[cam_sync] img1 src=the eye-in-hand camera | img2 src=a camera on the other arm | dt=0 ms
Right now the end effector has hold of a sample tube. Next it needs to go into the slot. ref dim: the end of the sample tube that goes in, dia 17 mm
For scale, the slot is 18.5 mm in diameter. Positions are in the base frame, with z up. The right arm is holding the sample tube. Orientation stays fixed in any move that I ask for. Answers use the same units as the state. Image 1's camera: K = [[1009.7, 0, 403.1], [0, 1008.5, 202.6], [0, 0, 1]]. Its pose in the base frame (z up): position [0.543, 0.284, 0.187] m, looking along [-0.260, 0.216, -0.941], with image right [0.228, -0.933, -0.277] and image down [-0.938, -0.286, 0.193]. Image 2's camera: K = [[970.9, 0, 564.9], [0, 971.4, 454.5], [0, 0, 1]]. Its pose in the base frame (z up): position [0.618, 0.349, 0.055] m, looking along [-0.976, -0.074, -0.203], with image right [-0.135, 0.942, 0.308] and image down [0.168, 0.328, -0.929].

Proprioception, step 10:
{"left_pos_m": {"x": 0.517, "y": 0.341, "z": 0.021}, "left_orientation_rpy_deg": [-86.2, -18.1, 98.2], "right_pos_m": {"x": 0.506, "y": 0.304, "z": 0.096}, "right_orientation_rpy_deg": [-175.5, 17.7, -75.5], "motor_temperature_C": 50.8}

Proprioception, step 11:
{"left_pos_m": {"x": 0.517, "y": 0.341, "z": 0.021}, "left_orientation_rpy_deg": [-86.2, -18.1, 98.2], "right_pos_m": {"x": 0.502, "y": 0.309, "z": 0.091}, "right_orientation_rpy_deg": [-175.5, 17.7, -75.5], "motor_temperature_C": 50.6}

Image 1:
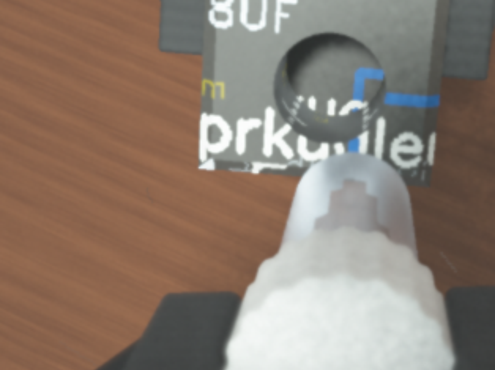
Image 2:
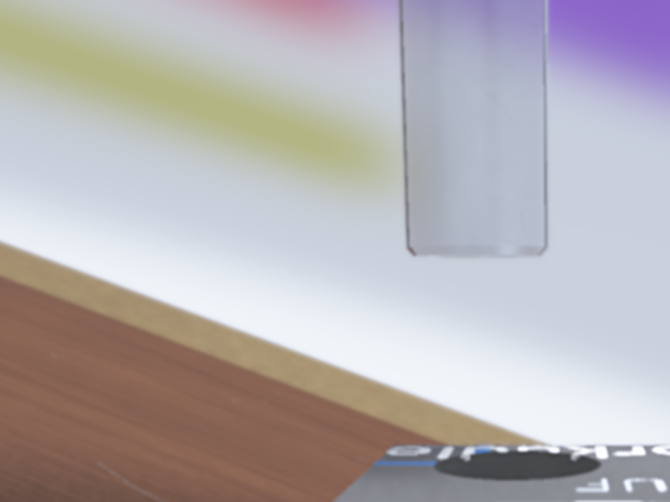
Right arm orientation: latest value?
[-175.5, 17.7, -75.5]
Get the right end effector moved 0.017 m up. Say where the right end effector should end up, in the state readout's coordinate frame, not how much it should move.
{"x": 0.502, "y": 0.309, "z": 0.108}
